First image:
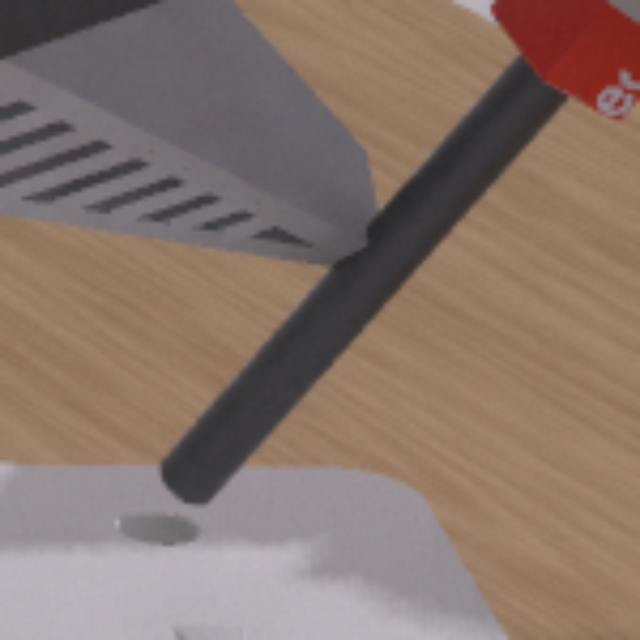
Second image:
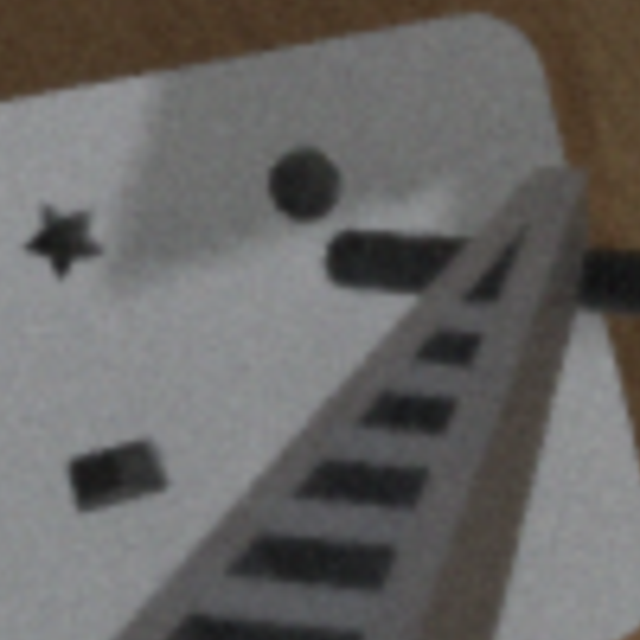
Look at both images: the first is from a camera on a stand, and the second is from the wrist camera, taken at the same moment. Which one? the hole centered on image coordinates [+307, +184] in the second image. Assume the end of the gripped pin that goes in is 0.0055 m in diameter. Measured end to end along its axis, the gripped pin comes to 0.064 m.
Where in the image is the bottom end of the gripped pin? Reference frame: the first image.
(180, 486)
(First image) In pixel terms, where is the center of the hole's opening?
(159, 526)
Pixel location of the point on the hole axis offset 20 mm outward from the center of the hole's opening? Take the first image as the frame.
(184, 313)
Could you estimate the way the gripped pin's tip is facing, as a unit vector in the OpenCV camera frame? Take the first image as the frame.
[-0.56, 0.65, 0.52]
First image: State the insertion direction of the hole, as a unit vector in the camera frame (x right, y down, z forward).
[-0.08, 0.89, 0.44]
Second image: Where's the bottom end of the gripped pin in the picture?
(341, 258)
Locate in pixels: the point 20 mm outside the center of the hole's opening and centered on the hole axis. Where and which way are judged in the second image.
(365, 156)
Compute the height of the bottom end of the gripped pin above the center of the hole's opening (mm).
7.3 mm
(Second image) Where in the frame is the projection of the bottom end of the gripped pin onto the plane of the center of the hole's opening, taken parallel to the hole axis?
(320, 265)
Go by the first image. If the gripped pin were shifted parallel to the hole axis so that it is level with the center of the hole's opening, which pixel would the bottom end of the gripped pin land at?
(171, 564)
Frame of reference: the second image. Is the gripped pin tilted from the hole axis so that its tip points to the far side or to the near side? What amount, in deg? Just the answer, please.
near side, 26°
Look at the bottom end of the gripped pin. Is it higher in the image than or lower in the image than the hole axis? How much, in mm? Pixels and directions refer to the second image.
lower, 7.5 mm
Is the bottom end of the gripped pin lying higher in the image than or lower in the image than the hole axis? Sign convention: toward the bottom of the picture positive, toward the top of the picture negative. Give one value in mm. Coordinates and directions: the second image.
7.5
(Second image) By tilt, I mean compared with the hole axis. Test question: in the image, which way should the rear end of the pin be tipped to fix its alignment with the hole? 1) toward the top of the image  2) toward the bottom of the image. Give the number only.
1
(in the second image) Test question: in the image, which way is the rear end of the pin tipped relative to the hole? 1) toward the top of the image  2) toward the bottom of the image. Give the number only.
2
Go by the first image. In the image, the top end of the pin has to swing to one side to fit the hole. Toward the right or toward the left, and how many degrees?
Toward the left, 30°
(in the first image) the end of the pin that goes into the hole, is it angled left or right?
left
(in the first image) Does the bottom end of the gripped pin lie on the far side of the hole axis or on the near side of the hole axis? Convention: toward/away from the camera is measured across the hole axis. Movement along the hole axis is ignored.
near side
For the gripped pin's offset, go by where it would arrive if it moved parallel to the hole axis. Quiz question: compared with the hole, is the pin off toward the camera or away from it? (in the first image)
Toward it
